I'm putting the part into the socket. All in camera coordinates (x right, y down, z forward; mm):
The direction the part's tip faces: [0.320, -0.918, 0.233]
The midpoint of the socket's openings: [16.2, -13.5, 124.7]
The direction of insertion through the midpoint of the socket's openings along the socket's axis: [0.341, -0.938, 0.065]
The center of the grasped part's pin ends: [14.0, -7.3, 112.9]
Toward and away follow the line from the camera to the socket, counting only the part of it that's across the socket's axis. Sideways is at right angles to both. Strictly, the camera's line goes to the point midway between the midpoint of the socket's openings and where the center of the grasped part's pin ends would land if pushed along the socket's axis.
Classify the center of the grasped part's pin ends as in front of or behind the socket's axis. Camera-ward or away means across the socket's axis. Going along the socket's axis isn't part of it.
In front
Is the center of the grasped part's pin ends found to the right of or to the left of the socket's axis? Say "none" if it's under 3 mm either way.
none
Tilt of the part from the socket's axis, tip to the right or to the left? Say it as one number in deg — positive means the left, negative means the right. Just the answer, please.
+2
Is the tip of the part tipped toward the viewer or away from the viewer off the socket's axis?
Away
